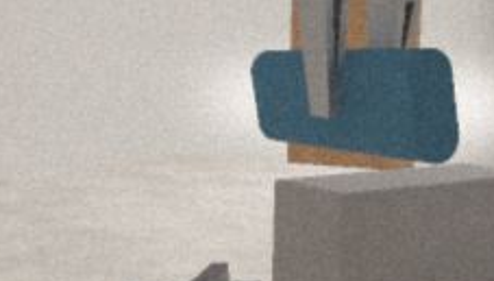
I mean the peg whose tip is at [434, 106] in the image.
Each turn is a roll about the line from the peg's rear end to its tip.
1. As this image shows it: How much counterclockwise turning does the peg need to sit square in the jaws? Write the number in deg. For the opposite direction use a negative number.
-10.1

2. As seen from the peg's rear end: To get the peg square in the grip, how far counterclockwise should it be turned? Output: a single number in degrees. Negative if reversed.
+10.1

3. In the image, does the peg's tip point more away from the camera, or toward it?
toward

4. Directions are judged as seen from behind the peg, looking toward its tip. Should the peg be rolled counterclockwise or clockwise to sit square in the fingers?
counterclockwise
